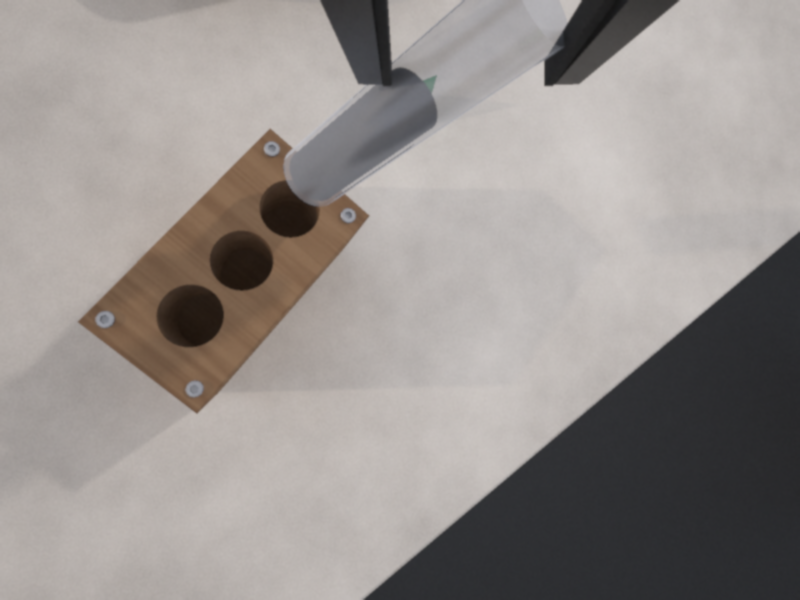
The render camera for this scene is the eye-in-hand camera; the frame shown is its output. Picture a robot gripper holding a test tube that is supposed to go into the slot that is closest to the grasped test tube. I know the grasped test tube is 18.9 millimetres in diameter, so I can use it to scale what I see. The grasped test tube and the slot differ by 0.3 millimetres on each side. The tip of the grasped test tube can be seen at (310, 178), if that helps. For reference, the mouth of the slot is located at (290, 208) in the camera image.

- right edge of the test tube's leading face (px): (333, 190)
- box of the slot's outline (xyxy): [259, 180, 319, 237]
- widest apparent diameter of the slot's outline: 61 px
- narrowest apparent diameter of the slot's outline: 57 px
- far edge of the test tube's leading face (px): (310, 153)
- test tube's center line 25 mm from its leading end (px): (362, 138)
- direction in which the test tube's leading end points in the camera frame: [-0.68, 0.27, 0.69]
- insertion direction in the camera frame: [-0.25, 0.10, 0.96]
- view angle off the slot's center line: 14°
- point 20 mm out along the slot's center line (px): (292, 191)
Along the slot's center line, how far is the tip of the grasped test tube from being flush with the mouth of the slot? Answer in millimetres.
Hard to tell when looking along the axis: probably 13 to 31 mm. A side view would help.
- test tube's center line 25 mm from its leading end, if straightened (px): (317, 147)
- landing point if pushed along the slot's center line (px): (305, 195)
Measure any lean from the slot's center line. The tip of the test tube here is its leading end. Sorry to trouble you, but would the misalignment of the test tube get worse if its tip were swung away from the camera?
No
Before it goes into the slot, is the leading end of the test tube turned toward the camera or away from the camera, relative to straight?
toward
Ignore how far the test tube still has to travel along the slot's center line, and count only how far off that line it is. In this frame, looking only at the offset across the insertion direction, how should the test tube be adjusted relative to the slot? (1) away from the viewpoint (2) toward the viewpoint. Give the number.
2
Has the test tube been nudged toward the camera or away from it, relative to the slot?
Away from it
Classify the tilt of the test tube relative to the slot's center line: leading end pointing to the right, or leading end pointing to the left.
left
